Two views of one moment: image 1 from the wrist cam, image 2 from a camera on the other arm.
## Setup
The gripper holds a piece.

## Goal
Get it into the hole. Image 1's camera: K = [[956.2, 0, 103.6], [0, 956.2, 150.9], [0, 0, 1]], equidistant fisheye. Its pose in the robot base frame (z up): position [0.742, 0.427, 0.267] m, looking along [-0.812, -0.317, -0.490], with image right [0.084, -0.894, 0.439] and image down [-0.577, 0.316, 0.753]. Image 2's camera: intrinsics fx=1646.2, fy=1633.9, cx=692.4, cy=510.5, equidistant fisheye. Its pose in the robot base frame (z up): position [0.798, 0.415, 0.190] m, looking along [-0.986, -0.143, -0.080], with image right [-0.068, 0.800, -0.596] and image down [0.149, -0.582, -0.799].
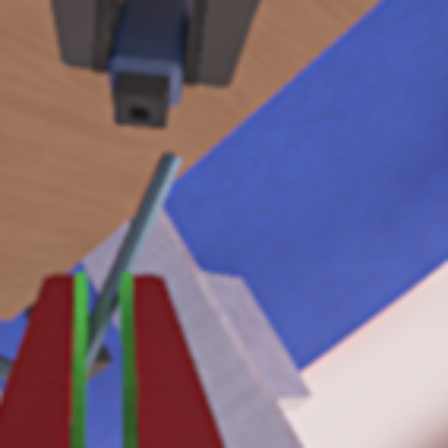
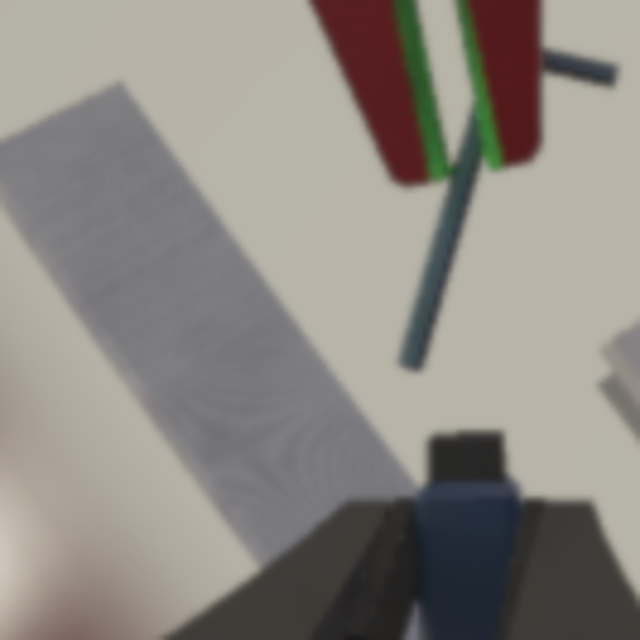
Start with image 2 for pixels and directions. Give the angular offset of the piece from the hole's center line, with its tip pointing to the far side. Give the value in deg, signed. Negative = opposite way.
-14
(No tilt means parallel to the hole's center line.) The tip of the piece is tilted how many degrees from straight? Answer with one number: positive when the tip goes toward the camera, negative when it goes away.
+14°
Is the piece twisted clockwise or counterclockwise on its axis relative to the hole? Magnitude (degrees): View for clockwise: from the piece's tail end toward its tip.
Unclear from this view: somewhere between 25° clockwise and 30° counterclockwise. I'd look again from closer, or from another side.
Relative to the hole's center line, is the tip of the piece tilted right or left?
left
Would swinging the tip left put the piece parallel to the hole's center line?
no
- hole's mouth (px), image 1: (139,113)
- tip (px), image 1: (172,156)
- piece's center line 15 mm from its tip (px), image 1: (130,251)
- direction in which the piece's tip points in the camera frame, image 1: [0.40, -0.87, 0.29]
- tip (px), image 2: (409,368)
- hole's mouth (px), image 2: (466,433)
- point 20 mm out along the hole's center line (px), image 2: (460,240)
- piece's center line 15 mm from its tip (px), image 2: (447,233)
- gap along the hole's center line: 6.9 mm
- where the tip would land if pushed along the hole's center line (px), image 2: (411,435)
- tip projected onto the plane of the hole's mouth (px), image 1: (178,118)
